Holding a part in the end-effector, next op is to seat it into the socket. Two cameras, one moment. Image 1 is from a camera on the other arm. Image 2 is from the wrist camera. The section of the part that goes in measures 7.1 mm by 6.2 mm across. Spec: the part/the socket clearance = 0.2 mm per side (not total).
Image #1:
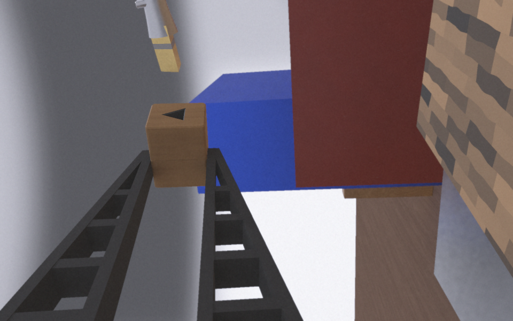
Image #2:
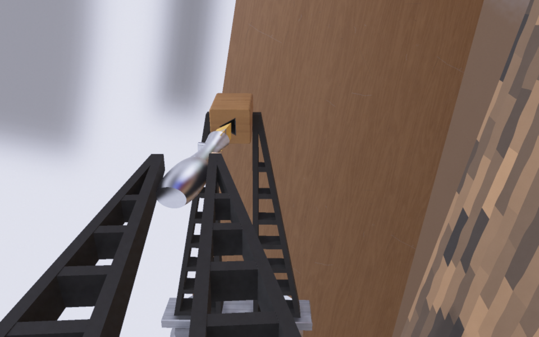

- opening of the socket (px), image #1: (177, 114)
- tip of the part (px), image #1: (173, 69)
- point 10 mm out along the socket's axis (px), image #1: (173, 85)
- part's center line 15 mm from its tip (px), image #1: (160, 21)
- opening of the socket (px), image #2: (230, 126)
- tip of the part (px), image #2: (226, 130)
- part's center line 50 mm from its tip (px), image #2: (182, 184)
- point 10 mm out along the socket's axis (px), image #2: (227, 135)
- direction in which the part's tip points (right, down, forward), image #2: [0.19, -0.42, 0.89]
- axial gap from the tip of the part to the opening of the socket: 13.9 mm
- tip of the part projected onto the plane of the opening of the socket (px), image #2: (229, 118)
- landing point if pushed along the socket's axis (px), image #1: (177, 108)
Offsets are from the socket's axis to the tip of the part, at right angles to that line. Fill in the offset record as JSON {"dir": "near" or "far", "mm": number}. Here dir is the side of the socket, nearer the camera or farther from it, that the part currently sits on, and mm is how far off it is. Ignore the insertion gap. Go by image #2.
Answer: {"dir": "near", "mm": 3.8}
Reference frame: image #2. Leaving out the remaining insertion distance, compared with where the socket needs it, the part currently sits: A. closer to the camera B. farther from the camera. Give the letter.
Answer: A
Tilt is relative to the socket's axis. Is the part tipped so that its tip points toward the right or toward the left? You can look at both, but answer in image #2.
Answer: Its tip points toward the right.
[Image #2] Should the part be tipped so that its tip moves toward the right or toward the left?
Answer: Its tip should move toward the left.
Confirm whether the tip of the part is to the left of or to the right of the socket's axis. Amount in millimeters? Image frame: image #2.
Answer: left, 1.2 mm
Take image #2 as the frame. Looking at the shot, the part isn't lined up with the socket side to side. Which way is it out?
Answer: Left
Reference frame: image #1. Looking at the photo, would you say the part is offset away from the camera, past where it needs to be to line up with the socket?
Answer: Yes
